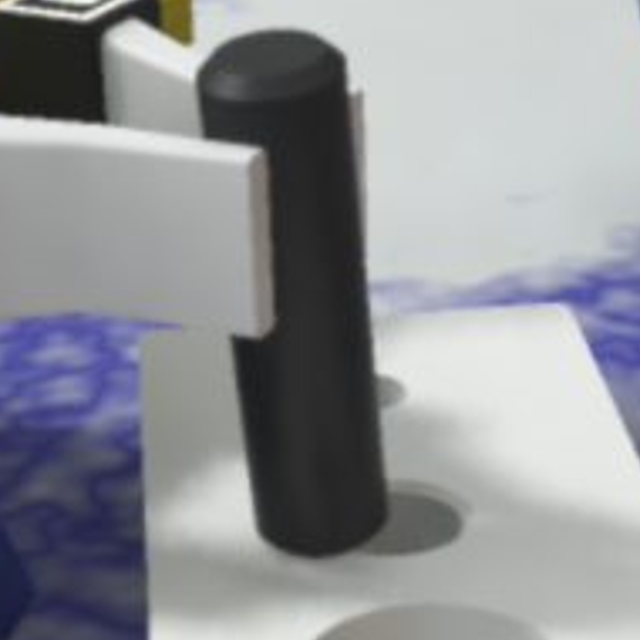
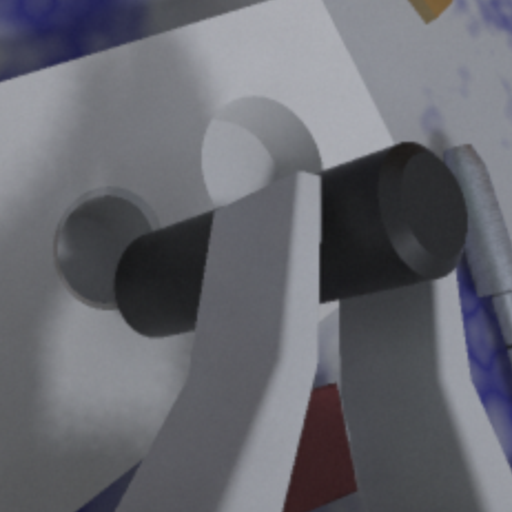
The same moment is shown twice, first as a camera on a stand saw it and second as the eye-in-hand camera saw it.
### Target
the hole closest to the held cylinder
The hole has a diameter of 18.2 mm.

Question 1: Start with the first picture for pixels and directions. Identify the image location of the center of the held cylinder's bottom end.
(323, 528)
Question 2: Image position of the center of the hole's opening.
(392, 516)
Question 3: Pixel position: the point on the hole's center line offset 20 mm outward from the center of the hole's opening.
(389, 376)
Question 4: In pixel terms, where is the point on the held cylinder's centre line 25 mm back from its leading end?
(303, 359)
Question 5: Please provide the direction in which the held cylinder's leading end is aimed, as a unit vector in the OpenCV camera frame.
[0.11, 0.83, 0.55]
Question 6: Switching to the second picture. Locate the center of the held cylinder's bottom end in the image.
(151, 285)
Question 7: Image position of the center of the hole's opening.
(111, 246)
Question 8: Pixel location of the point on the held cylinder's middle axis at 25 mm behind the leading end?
(239, 260)
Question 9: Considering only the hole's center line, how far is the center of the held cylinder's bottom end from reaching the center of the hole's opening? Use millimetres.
0.9 mm
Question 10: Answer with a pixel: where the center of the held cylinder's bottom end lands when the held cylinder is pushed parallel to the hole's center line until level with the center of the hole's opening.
(149, 286)
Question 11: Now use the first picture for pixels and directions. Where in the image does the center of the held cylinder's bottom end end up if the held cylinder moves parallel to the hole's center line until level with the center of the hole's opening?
(323, 534)
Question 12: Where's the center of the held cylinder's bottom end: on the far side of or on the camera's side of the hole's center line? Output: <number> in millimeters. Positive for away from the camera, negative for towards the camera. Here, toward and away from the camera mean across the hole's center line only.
-4.4
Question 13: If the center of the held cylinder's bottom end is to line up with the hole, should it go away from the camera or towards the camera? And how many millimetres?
4.4 mm away
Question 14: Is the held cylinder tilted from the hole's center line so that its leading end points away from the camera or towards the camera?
Away
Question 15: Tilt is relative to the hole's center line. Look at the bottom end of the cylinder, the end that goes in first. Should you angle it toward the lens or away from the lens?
toward
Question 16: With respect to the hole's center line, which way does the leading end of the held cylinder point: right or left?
Right
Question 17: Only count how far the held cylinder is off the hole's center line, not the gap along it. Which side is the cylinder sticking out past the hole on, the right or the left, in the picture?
left
